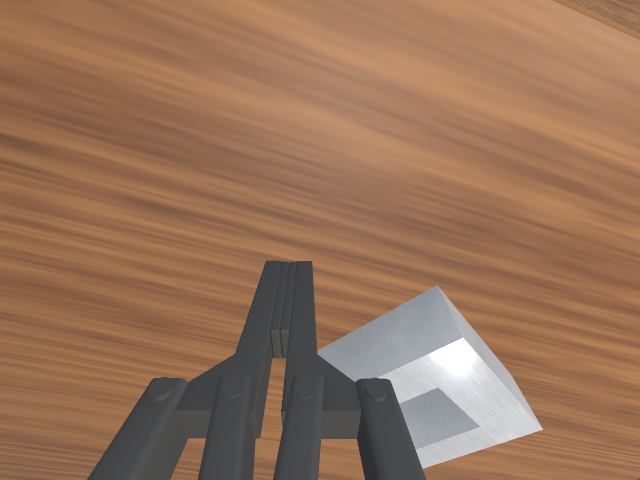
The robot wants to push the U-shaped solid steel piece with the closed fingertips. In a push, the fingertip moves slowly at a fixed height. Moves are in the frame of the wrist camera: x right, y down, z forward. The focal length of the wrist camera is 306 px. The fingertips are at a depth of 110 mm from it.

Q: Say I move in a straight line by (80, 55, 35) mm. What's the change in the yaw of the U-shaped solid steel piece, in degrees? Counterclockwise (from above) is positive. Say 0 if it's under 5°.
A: -22

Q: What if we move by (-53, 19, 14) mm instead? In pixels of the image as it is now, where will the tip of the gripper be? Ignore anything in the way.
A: (163, 317)

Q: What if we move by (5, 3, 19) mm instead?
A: (306, 275)

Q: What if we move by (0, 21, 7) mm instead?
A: (291, 327)

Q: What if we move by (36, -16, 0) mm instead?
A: (388, 229)
